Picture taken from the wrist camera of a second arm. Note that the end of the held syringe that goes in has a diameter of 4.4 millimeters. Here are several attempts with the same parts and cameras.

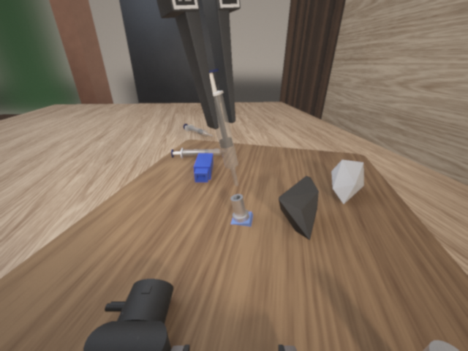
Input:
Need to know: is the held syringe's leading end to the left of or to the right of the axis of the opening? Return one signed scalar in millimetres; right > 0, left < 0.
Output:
2.5
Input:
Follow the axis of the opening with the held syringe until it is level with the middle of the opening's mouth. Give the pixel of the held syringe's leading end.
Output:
[239, 195]

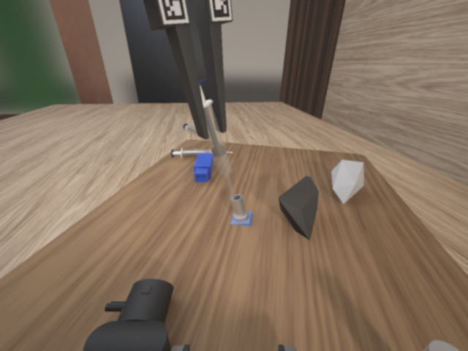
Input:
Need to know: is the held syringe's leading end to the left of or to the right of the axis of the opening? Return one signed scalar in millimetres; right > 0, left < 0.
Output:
-3.0
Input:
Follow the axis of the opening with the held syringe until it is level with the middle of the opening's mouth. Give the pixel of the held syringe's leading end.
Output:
[233, 196]

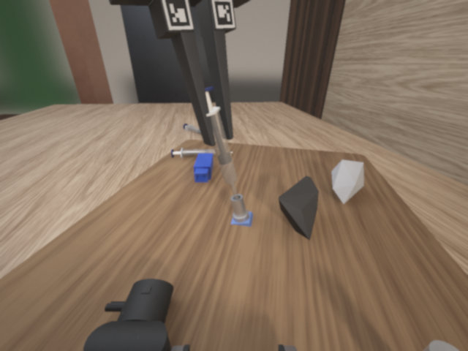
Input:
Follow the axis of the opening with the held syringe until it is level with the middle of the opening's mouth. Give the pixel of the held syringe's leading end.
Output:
[236, 199]

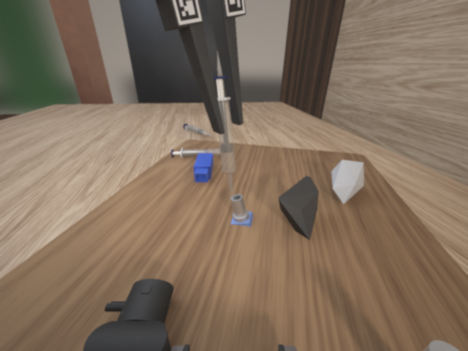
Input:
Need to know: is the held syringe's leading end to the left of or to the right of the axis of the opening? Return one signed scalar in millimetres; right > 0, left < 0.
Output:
-3.3
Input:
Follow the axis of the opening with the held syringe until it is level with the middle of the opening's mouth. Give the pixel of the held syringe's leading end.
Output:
[233, 197]

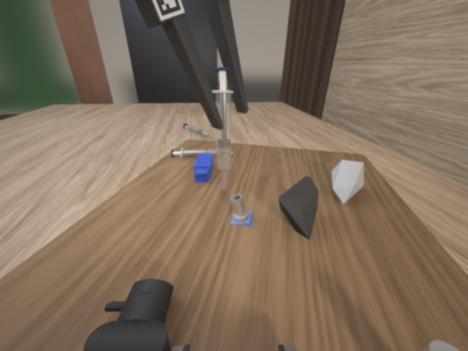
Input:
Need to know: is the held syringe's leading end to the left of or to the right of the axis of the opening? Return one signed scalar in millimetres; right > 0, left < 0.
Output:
-8.9
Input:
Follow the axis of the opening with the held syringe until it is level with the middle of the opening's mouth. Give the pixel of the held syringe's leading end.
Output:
[228, 202]

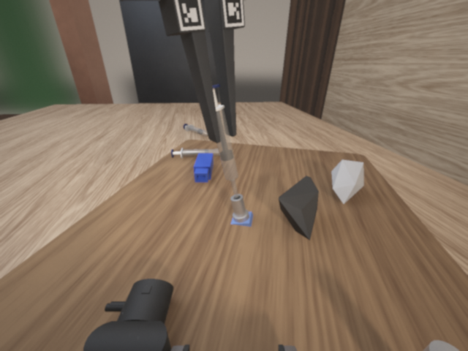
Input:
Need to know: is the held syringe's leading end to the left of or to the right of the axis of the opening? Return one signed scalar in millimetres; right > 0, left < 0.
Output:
0.0
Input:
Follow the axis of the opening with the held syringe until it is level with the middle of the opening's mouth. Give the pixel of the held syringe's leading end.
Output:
[236, 197]

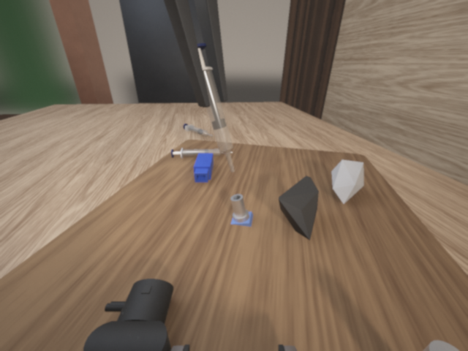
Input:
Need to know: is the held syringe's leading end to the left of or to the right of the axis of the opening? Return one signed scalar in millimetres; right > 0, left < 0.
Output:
2.0
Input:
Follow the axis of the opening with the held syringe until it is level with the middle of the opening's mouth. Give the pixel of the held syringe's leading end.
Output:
[239, 198]

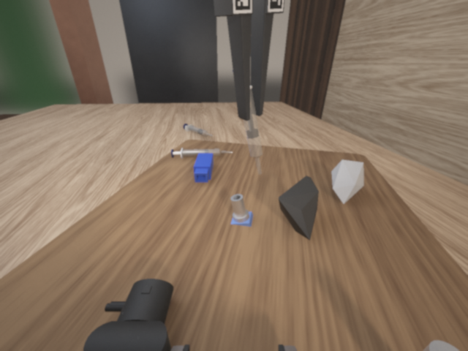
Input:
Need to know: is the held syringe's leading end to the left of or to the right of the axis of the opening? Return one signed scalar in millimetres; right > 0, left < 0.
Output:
26.4
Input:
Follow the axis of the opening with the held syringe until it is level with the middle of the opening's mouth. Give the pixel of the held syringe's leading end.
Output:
[261, 181]
